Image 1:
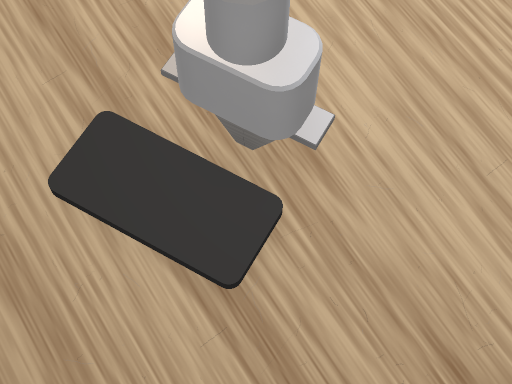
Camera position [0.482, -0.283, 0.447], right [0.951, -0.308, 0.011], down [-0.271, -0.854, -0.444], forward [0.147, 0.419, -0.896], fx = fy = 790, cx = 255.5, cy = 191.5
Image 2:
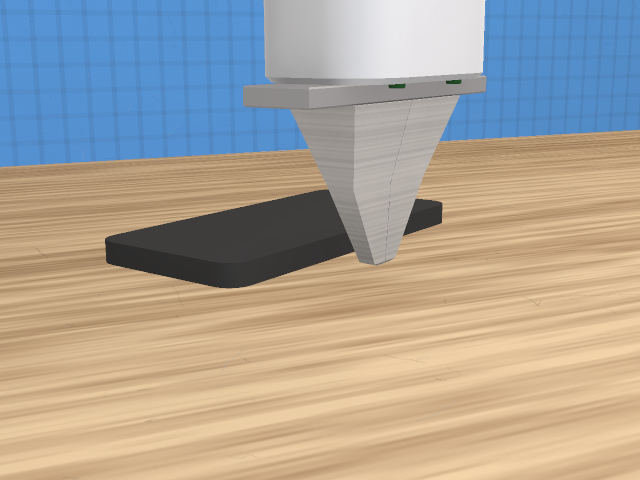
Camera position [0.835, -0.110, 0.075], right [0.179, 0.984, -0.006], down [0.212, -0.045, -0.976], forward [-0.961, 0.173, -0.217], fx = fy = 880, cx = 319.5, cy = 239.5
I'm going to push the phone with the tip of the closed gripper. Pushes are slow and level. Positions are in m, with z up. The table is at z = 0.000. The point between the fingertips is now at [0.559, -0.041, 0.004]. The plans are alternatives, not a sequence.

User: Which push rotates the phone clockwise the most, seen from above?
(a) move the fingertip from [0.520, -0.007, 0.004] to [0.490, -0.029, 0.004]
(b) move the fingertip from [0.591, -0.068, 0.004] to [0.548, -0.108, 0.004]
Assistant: (b)
